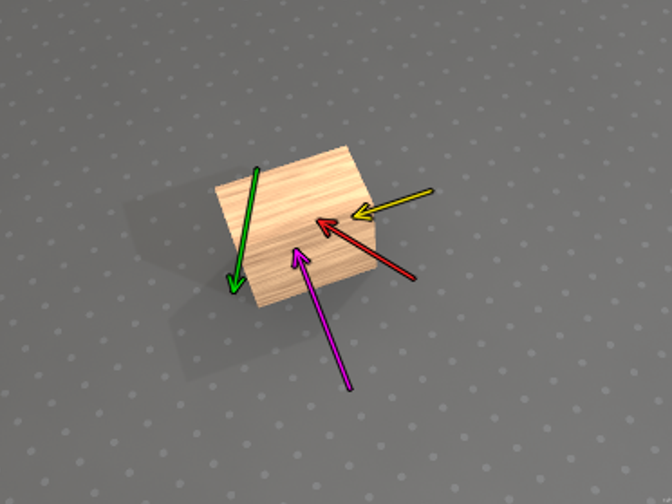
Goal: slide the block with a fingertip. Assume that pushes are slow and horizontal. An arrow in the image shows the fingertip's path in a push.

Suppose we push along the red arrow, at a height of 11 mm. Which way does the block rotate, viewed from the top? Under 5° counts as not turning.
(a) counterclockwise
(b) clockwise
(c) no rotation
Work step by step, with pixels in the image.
The push goes from (413, 278) to (319, 221).
In the image, it goes mostly left.
The center of mass is at (300, 230). Projected to the push's height, it's at (303, 243).
The push's line passes above the center of mass.
Pushing left, above the center of mass, turns it counterclockwise.
Answer: a
